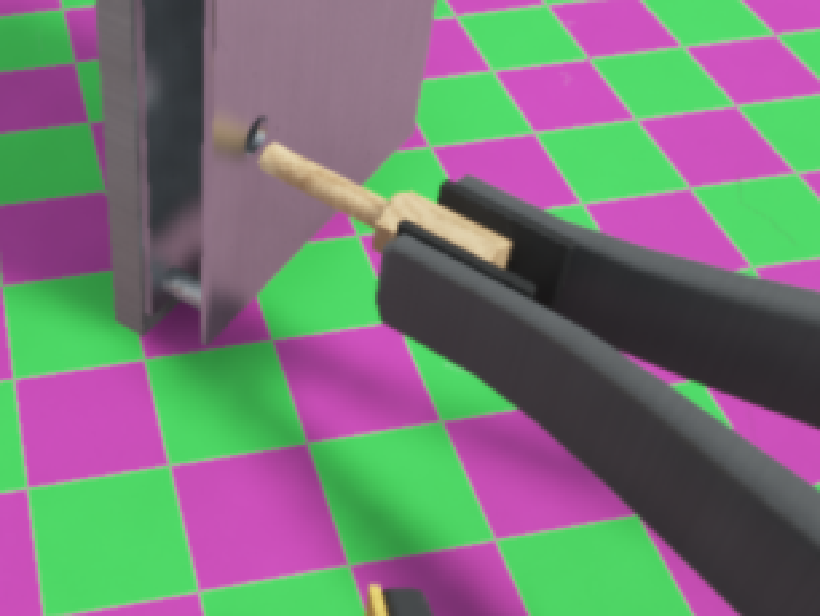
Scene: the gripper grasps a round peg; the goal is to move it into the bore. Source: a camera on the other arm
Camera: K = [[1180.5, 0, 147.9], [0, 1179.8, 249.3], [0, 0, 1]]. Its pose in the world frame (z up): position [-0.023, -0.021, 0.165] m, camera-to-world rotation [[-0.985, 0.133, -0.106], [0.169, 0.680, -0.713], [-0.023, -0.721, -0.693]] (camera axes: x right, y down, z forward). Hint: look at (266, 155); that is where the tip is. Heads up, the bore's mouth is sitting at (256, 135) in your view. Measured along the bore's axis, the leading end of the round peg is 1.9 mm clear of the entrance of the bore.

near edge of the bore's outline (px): (248, 131)
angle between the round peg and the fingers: 0°
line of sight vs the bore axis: 65°
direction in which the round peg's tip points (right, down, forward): [-0.74, -0.45, 0.50]
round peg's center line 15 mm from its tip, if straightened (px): (346, 191)
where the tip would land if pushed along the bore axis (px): (257, 151)
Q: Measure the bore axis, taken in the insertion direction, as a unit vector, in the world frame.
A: [0.68, -0.74, 0.00]
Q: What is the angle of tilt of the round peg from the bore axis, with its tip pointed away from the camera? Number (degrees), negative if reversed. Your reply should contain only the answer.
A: 3
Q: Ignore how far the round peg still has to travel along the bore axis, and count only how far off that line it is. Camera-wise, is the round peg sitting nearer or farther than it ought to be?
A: farther
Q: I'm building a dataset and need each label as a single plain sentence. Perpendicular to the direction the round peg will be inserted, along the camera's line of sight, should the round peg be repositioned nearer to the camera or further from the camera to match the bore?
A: It should be repositioned nearer to the camera.
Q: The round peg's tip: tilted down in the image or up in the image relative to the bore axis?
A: up
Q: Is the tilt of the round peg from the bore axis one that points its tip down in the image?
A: no
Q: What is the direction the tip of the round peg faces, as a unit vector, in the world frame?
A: [0.62, -0.79, 0.00]
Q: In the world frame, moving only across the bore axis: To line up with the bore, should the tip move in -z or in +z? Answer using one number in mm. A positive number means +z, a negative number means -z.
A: 4
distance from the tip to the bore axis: 4 mm
